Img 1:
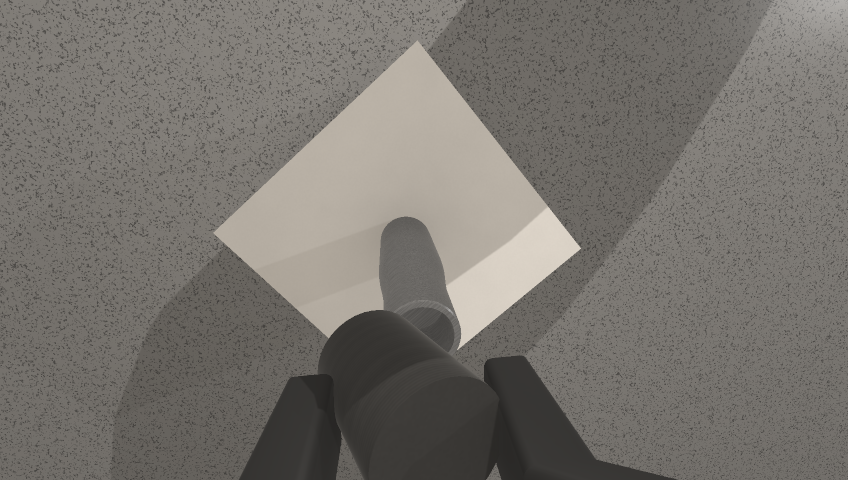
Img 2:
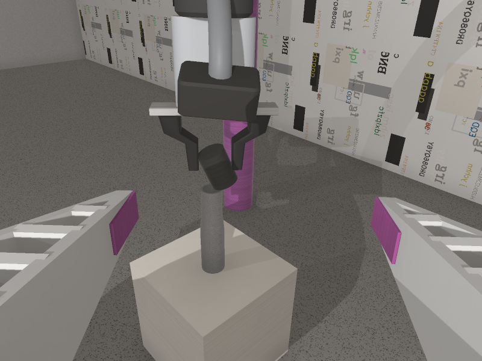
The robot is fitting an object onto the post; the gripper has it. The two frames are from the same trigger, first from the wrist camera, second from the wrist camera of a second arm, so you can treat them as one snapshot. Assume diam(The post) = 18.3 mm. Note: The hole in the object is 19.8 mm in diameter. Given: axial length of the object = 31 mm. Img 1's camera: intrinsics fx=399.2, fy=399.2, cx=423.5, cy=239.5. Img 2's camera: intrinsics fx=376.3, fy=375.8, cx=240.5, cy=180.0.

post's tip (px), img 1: (422, 337)
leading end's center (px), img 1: (371, 361)
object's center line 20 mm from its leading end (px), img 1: (411, 410)
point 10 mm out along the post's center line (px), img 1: (426, 360)
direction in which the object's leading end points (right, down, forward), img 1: [-0.46, -0.16, 0.87]
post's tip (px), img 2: (211, 188)
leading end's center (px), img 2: (224, 181)
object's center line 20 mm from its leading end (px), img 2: (215, 162)
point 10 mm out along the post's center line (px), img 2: (211, 178)
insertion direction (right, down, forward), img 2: [-0.02, 0.87, 0.49]
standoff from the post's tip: 6 mm
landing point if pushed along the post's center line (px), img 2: (225, 187)
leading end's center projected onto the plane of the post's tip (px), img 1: (372, 348)
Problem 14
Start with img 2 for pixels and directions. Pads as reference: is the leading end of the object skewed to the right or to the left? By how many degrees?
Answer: 23.0° right
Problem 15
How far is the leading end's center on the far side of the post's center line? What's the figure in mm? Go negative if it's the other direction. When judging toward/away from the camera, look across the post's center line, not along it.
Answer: 2
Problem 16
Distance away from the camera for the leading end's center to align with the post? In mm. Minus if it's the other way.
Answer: -2
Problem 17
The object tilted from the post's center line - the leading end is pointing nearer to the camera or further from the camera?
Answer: further
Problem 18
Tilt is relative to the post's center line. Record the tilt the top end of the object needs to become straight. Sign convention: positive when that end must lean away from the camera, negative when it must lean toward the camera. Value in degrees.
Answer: 3.7°
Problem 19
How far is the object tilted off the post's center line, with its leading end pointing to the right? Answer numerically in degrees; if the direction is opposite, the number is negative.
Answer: 22.2
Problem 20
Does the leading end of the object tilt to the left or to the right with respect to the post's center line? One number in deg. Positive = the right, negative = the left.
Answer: 22.2
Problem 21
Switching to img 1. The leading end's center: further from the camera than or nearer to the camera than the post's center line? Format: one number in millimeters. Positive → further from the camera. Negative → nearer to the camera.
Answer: 2
